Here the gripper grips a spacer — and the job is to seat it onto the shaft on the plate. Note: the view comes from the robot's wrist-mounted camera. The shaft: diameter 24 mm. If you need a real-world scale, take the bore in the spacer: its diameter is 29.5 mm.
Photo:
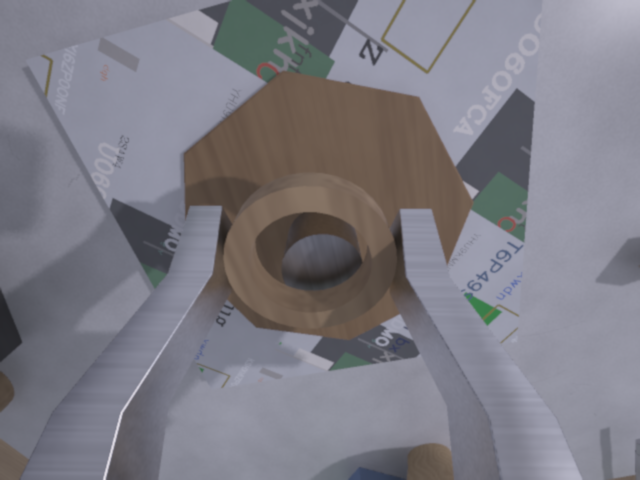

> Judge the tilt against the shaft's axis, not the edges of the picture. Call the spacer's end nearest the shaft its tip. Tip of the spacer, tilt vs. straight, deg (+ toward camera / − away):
4°

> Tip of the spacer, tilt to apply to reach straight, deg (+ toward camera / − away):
-4°

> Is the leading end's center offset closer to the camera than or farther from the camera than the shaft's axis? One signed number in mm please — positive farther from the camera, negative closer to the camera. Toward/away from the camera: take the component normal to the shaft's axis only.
-10.4
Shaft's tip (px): [322, 271]
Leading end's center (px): [311, 247]
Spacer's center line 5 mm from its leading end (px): [310, 258]
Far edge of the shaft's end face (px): [321, 303]
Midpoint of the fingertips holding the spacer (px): [311, 223]
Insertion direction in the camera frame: [0.00, -0.45, 0.89]
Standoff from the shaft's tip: 4.9 mm
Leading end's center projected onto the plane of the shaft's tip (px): [311, 239]
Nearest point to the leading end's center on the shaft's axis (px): [322, 280]
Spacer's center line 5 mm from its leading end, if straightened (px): [310, 257]
